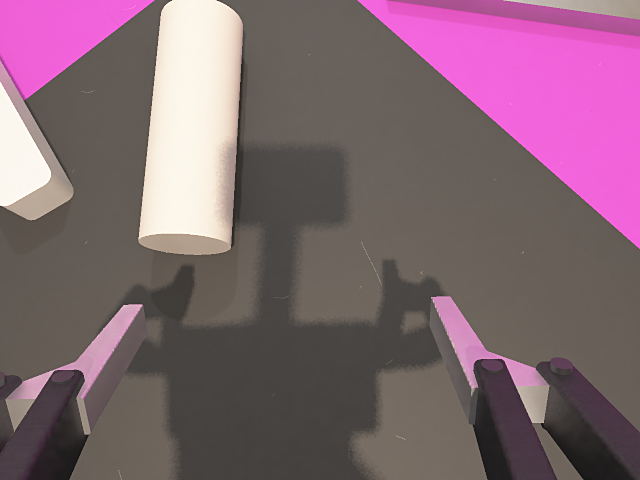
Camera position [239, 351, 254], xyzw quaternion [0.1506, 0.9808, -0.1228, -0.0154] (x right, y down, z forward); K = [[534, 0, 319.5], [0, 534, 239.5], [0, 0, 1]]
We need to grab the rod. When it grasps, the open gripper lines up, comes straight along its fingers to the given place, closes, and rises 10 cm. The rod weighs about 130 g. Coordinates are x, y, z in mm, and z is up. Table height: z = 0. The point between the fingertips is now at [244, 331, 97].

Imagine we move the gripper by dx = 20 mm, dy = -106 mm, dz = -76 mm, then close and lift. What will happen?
It's held firmly, and lifts cleanly.

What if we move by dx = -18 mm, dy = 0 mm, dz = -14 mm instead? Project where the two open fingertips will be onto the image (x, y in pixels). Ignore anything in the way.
[213, 306] and [474, 300]

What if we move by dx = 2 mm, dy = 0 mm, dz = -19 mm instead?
[157, 327] and [412, 320]

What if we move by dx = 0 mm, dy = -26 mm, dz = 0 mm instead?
[126, 235] and [399, 228]
